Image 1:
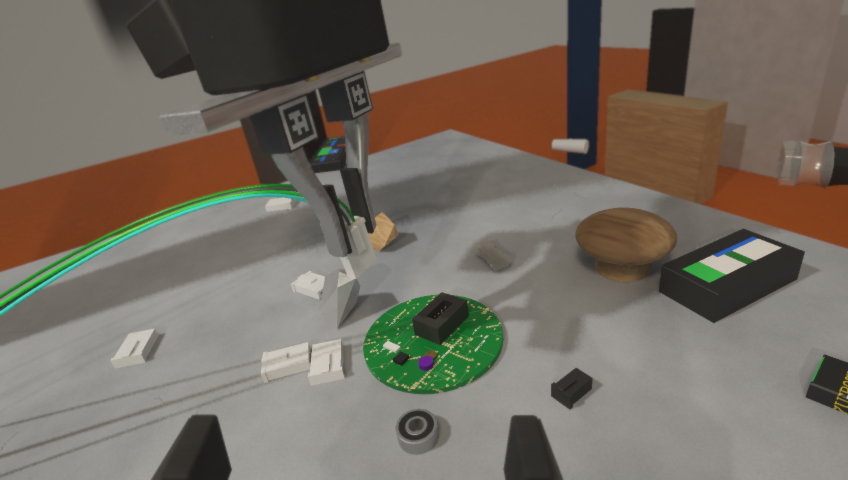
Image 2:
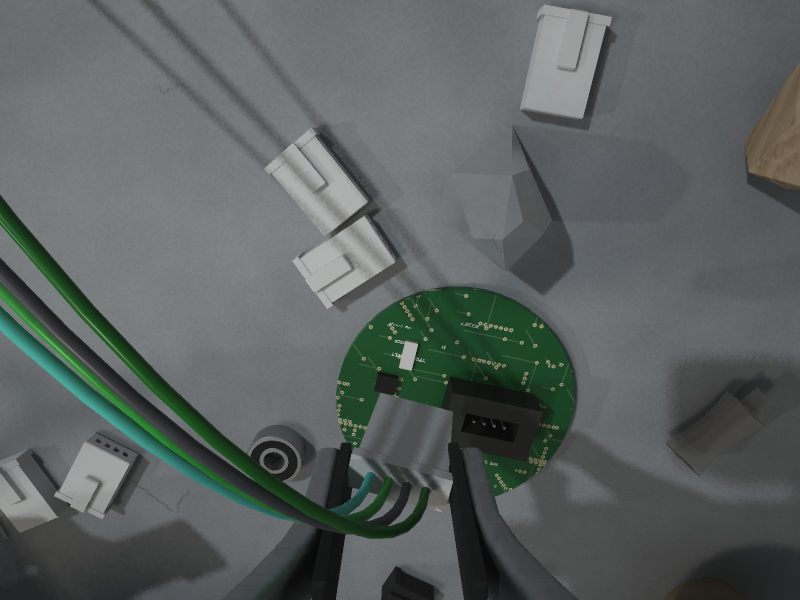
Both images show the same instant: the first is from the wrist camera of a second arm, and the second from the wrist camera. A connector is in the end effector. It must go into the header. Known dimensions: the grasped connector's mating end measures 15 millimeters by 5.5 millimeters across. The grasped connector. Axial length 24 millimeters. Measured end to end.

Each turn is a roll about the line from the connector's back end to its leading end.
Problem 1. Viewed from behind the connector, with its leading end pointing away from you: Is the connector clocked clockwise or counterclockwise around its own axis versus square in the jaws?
Clockwise

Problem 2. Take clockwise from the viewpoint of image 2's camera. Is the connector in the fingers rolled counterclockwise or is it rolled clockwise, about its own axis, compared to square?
Clockwise

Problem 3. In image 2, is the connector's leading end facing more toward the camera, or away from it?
Away

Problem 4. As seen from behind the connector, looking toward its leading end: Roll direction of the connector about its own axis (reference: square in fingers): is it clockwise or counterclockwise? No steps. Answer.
Clockwise
